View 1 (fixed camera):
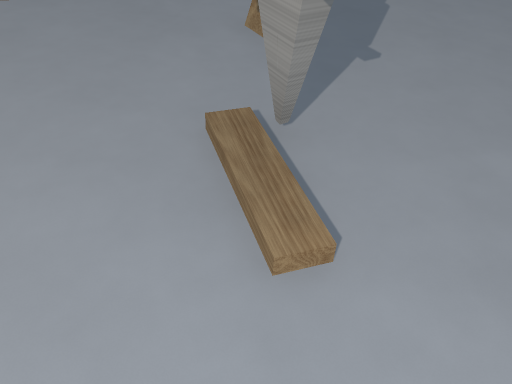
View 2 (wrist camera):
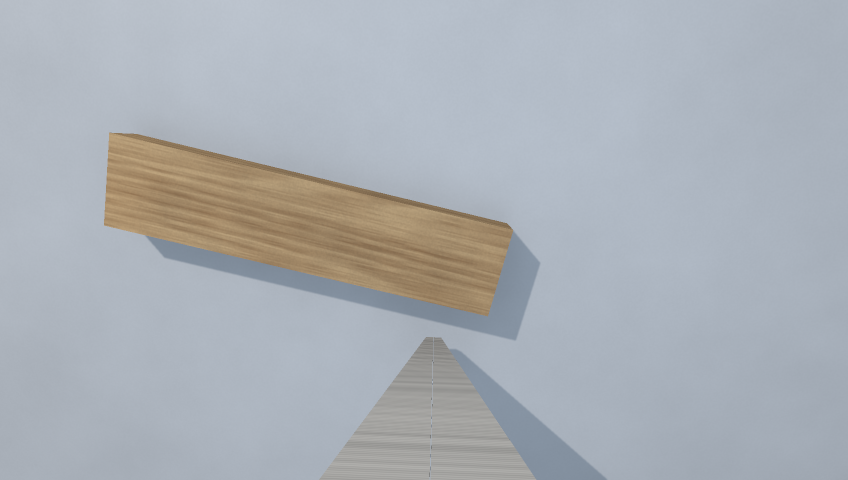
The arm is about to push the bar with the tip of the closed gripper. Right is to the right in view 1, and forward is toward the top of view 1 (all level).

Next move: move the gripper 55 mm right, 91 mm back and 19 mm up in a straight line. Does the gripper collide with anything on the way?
No
